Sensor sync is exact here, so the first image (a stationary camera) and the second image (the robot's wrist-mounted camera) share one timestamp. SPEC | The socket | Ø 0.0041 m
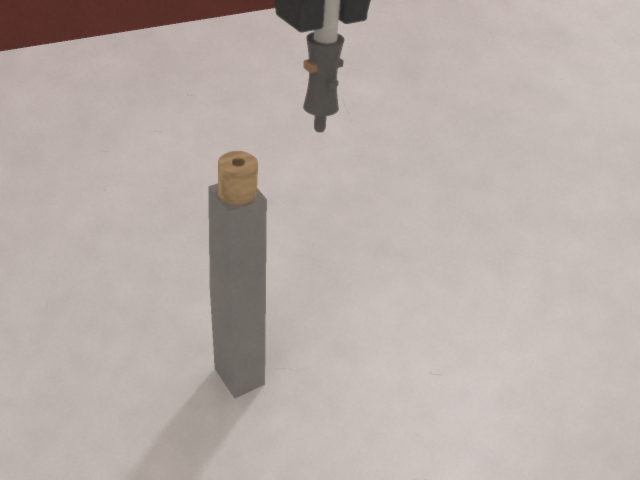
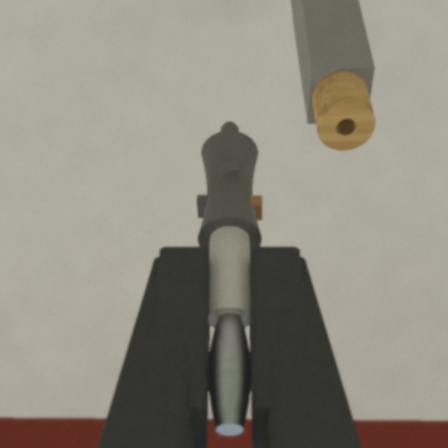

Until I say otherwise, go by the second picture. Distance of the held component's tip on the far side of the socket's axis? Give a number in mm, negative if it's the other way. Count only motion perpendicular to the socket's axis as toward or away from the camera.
-10.0
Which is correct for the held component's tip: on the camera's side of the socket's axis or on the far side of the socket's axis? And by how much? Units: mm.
camera's side, 10.0 mm
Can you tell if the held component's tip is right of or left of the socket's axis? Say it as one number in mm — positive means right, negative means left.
-23.6
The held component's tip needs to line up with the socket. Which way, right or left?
right
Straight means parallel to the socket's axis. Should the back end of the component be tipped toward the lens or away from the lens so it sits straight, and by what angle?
Toward the lens, 4.6°
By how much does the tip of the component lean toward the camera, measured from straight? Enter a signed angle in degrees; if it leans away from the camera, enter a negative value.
4.6°
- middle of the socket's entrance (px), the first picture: (238, 162)
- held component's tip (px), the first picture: (319, 130)
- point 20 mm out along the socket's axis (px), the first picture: (239, 106)
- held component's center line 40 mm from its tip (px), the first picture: (327, 3)
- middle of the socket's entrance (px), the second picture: (346, 127)
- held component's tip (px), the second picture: (229, 127)
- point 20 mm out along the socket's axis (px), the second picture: (359, 186)
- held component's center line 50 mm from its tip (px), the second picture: (229, 339)
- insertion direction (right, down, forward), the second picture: [0.00, -0.75, 0.66]
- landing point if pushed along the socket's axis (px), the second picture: (229, 102)
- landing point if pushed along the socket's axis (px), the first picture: (316, 153)
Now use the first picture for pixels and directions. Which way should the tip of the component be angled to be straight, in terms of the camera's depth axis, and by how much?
Away from the camera, 3.9°
